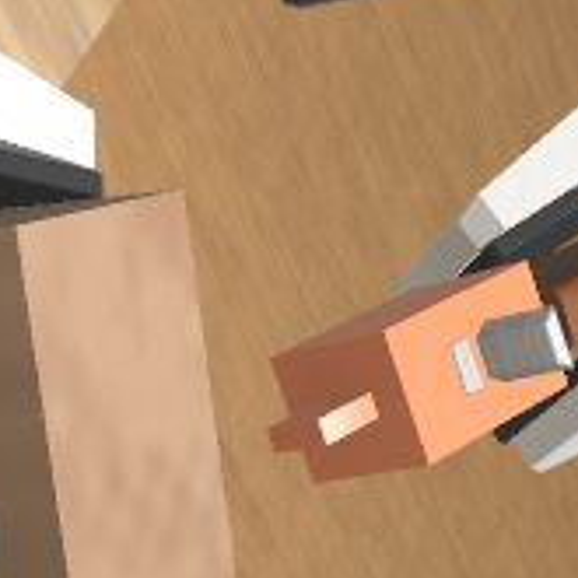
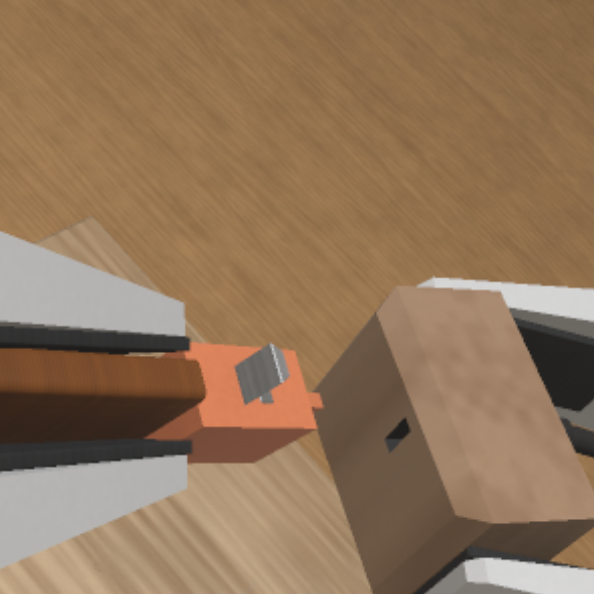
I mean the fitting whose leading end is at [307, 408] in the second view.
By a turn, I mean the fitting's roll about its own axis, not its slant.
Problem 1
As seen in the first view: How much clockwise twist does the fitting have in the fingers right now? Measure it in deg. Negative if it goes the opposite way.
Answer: +22.4
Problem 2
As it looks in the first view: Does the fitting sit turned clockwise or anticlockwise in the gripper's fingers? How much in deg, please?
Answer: 22.4° clockwise
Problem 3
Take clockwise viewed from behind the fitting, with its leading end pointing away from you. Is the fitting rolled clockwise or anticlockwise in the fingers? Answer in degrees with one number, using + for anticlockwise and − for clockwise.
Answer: +22.4
